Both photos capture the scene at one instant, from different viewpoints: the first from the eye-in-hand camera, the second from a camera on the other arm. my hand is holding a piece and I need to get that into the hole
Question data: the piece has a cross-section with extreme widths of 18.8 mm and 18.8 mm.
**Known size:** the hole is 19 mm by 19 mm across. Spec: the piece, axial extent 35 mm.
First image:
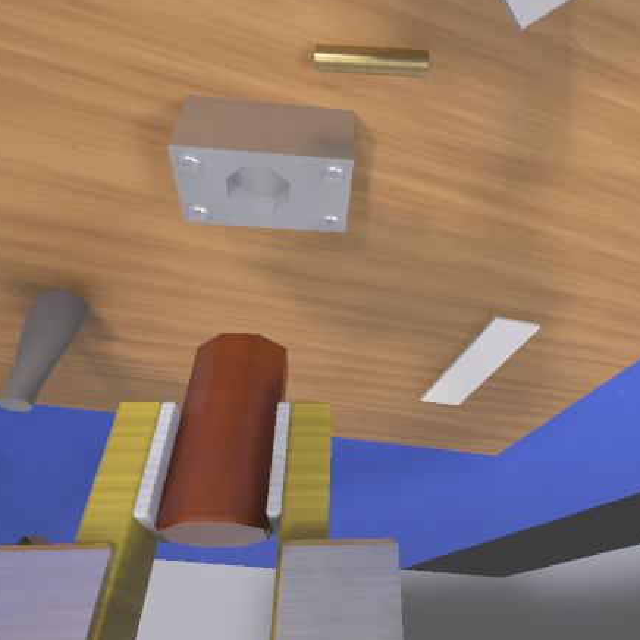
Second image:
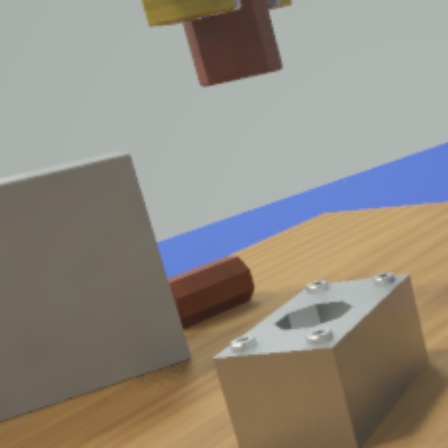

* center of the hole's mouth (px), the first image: (258, 190)
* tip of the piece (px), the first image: (244, 354)
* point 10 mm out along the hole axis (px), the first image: (254, 213)
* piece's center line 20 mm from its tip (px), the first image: (229, 446)
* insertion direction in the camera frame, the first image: [-0.03, -0.74, 0.67]
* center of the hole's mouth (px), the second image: (313, 315)
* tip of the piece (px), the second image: (242, 78)
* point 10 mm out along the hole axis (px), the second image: (304, 277)
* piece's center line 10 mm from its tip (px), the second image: (231, 36)
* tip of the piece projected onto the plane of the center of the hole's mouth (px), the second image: (302, 310)
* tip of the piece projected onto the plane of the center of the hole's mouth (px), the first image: (273, 178)
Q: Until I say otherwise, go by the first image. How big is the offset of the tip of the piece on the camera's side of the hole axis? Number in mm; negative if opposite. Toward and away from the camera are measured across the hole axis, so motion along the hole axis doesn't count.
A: 6
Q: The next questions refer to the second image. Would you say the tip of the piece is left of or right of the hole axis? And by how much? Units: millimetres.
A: 2 mm left
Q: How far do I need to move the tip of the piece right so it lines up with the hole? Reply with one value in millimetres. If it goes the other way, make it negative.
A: 2
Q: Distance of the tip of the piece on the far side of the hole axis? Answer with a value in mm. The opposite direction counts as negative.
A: 7
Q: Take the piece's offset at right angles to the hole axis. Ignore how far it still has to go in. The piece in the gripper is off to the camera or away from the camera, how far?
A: Away from the camera, 7 mm.
